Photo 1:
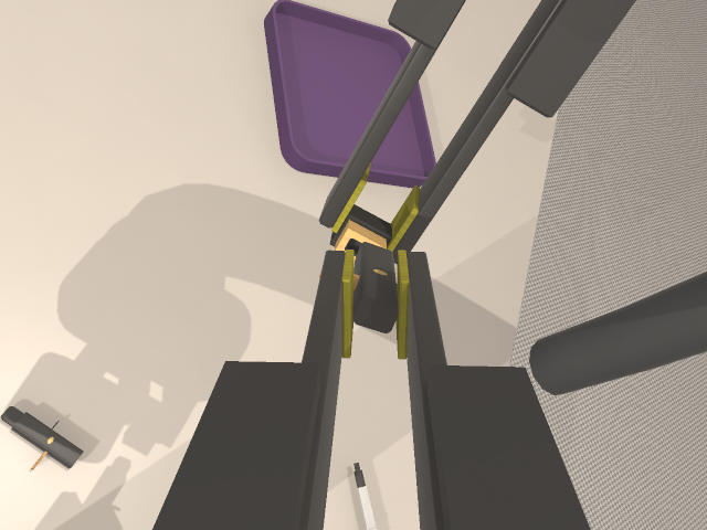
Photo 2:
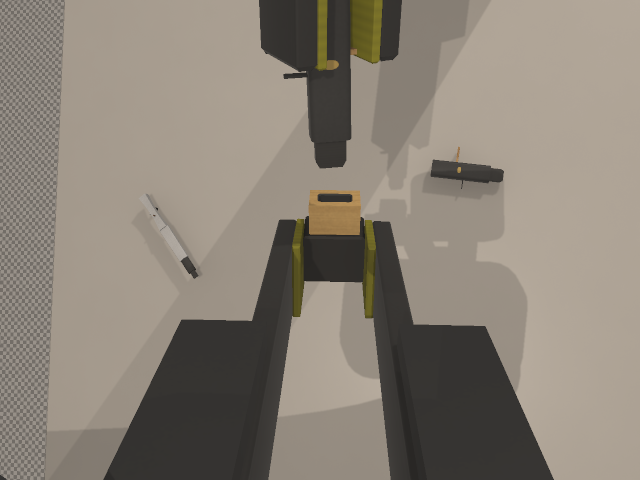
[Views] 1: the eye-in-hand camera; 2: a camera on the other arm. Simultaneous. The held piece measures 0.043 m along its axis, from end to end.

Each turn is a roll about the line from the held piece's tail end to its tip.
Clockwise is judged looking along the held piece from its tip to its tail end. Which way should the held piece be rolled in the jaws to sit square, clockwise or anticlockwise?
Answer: clockwise

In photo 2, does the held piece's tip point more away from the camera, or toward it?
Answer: away

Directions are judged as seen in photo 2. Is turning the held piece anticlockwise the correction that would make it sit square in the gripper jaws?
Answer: yes
